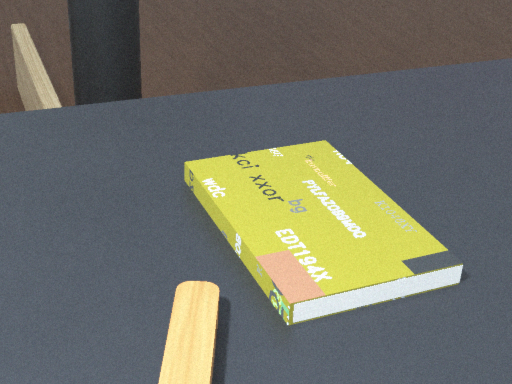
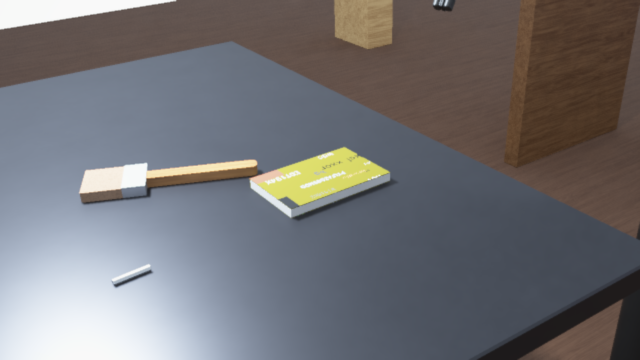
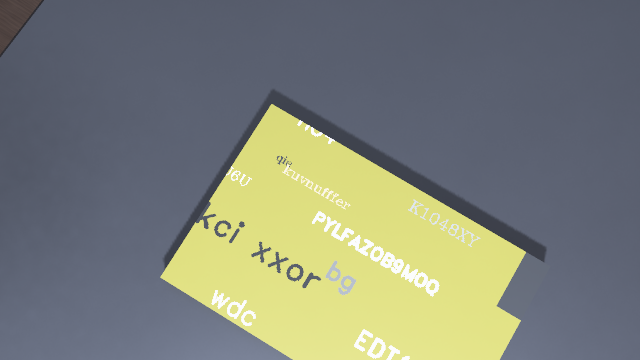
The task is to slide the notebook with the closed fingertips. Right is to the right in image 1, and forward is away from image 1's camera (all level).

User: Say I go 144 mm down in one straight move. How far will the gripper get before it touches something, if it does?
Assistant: All the way
